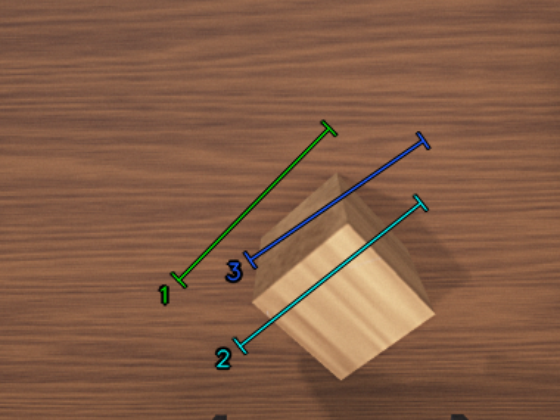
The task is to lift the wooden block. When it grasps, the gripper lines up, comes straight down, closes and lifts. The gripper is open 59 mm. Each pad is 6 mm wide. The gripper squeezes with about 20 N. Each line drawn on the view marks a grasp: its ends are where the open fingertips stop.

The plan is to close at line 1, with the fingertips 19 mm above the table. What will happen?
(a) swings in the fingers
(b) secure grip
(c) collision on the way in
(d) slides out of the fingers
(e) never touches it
e
